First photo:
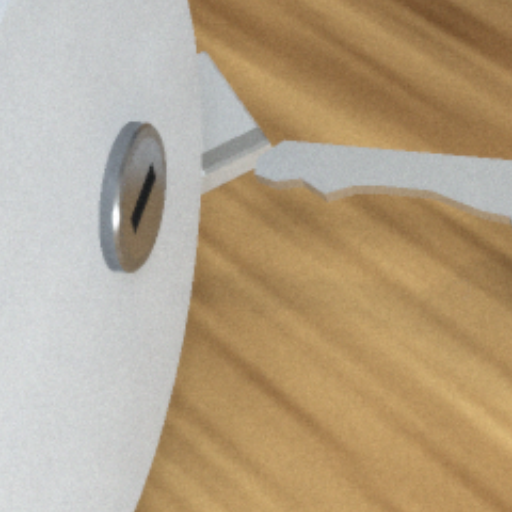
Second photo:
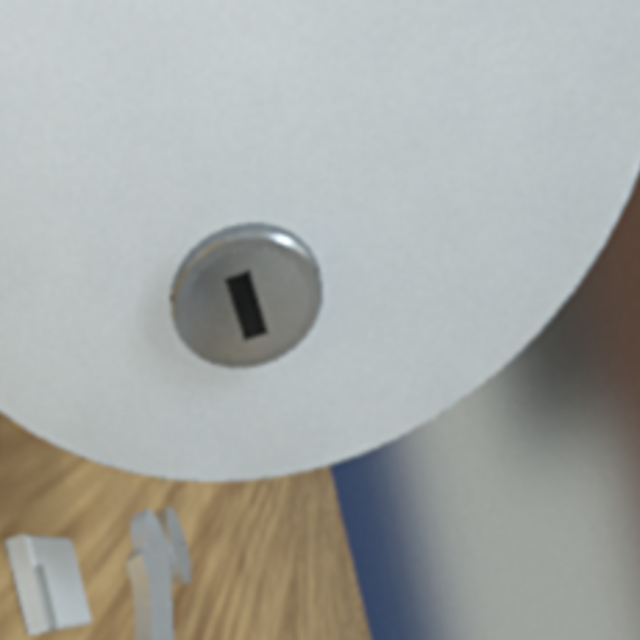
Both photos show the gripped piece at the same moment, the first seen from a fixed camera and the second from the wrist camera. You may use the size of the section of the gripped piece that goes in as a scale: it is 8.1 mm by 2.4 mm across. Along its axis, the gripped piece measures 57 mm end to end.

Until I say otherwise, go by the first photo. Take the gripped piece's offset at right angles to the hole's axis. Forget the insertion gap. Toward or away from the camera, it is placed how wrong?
Too far away from the camera
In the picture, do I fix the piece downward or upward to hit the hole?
Fix it downward in the picture.
